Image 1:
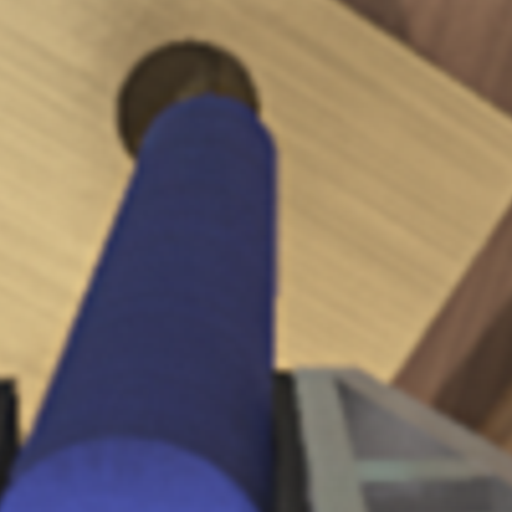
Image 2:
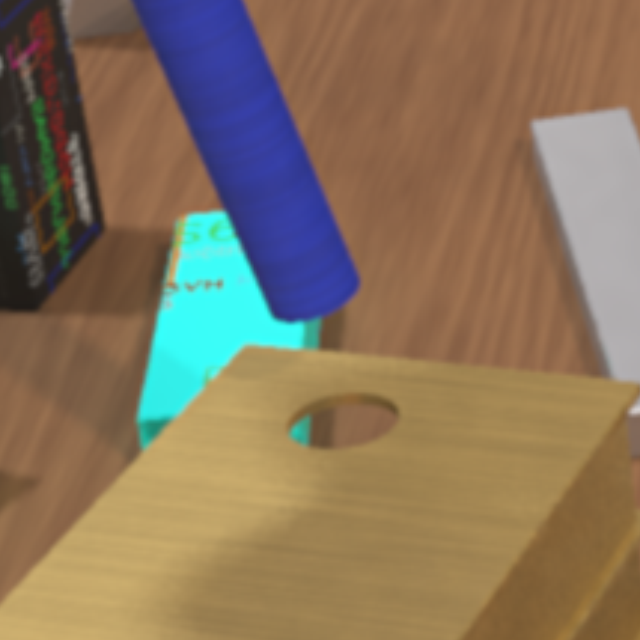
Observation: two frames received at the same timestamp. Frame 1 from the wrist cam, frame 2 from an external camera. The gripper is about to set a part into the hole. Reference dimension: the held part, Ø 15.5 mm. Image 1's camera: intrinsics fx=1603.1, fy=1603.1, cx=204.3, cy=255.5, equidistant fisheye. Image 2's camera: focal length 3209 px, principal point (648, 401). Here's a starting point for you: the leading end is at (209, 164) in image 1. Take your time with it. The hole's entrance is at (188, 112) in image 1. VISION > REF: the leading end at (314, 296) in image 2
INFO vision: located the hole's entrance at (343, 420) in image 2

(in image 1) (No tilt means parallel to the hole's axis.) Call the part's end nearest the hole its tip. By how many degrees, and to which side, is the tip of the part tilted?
13° to the right
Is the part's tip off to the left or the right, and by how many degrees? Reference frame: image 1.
The right, 13°
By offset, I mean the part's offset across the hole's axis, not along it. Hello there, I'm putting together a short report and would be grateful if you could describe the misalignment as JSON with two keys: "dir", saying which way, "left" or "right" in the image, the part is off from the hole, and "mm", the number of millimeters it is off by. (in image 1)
{"dir": "left", "mm": 1.6}
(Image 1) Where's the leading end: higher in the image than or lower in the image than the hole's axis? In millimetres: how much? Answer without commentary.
Lower, 0.9 mm
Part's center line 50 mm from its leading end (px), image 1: (181, 307)
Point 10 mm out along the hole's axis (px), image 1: (202, 129)
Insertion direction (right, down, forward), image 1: [-0.18, -0.29, 0.94]
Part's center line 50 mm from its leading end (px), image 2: (197, 23)
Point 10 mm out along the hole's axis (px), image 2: (335, 367)
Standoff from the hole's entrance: 23.7 mm
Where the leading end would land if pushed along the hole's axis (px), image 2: (334, 425)
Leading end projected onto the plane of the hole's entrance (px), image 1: (175, 120)
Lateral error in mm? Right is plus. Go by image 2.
-1.5 mm
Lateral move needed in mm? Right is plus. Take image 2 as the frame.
1.5 mm
